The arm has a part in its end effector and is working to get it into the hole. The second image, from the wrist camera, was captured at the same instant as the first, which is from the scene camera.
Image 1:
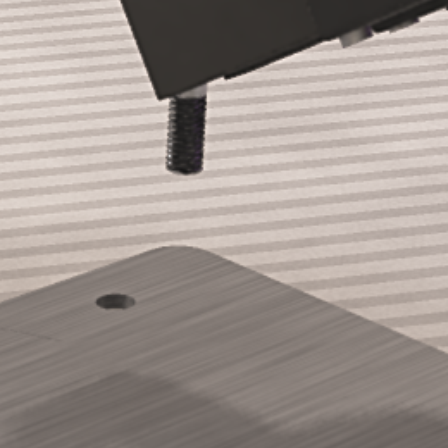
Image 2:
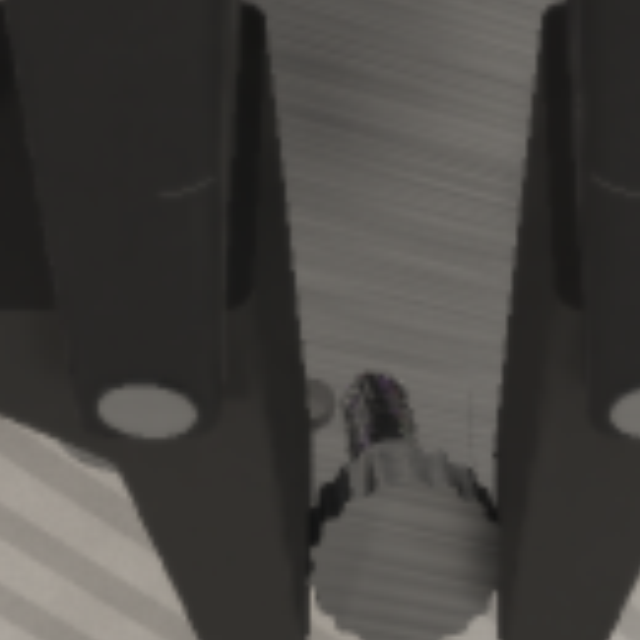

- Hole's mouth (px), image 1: [115, 302]
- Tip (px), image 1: [184, 169]
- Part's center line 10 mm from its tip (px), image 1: [187, 107]
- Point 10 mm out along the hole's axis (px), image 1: [115, 245]
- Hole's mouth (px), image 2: [306, 405]
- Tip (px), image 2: [374, 400]
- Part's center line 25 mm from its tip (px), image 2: [406, 558]
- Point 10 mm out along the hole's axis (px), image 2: [315, 452]
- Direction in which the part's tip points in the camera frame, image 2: [-0.11, -0.59, 0.80]
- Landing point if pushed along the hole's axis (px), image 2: [339, 272]
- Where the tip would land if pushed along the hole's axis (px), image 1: [181, 329]
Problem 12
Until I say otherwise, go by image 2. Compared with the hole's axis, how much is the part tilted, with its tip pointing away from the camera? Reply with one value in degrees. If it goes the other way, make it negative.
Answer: 1
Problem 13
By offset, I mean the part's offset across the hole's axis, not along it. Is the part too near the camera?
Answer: Yes
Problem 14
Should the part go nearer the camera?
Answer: No
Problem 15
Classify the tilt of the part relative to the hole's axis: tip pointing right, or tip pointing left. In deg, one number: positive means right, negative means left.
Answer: 2
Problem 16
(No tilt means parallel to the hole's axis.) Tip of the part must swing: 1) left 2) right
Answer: 1
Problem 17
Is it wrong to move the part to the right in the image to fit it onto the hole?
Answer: Yes
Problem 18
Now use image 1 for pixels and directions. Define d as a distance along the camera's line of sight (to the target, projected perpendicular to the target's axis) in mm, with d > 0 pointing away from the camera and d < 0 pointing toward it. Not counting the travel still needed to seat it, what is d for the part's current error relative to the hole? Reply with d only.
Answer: -11
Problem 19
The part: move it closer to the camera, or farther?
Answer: Farther
